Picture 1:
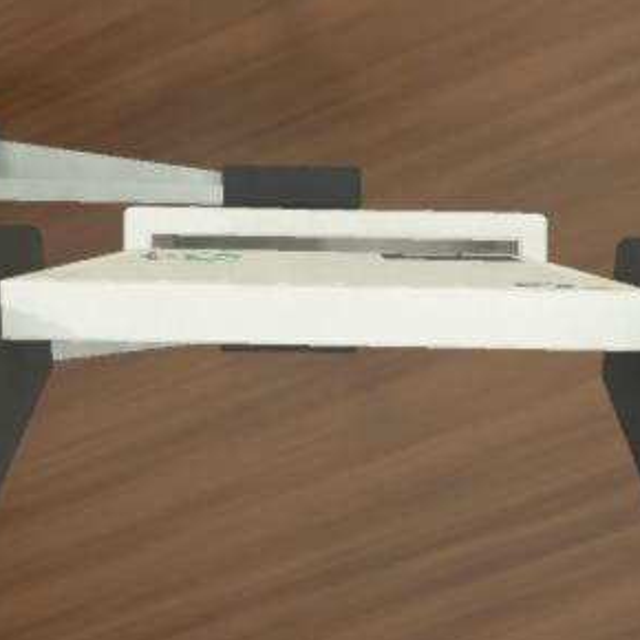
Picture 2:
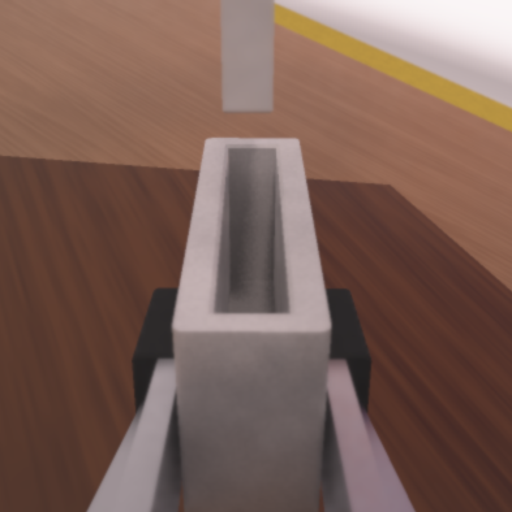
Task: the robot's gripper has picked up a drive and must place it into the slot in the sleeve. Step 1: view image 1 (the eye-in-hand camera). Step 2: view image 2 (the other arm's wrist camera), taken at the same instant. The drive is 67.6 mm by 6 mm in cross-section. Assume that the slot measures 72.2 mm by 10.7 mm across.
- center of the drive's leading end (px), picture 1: (329, 269)
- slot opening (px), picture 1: (334, 264)
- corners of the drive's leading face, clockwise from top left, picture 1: (135, 248), (522, 255), (521, 289), (135, 282)
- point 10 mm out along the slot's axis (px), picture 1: (335, 267)
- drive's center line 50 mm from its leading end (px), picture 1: (328, 289)
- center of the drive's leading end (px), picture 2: (248, 54)
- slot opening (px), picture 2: (252, 208)
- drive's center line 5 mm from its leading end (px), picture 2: (248, 21)
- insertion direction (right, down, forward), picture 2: [0.00, 0.86, 0.51]
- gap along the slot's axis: 27.0 mm
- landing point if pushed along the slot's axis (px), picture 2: (248, 211)
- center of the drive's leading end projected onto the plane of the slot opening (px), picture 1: (329, 261)

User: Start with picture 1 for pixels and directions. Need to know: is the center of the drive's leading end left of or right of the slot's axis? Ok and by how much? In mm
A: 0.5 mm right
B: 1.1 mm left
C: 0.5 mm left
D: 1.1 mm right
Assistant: B

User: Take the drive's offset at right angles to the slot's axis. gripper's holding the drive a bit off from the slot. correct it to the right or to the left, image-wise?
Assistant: to the right

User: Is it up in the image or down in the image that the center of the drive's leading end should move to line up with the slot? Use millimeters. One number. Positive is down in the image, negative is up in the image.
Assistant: 0.6

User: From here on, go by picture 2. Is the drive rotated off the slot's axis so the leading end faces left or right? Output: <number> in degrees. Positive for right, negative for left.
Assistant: 0
